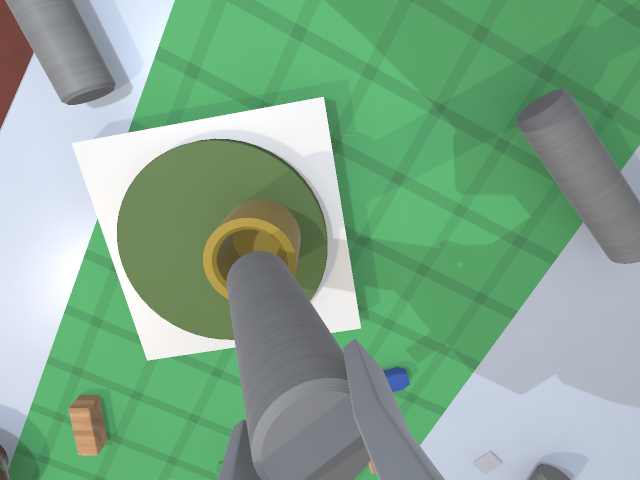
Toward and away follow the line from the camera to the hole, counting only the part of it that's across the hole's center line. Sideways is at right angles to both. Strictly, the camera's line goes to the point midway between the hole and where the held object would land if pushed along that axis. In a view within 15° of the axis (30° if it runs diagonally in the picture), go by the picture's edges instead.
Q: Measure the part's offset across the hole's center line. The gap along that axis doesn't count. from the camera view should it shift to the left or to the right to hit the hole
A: to the left
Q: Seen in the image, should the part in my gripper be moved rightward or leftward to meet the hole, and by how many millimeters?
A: Leftward, 7.3 mm
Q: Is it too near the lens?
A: No
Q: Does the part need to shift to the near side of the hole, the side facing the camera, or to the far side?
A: near
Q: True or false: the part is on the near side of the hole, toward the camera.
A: False
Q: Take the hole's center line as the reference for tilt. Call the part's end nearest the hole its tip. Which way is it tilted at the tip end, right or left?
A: left
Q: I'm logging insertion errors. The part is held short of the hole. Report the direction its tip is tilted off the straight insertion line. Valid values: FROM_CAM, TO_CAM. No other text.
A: FROM_CAM
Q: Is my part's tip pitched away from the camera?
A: Yes.
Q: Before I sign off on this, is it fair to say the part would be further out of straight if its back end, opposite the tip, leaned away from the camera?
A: No
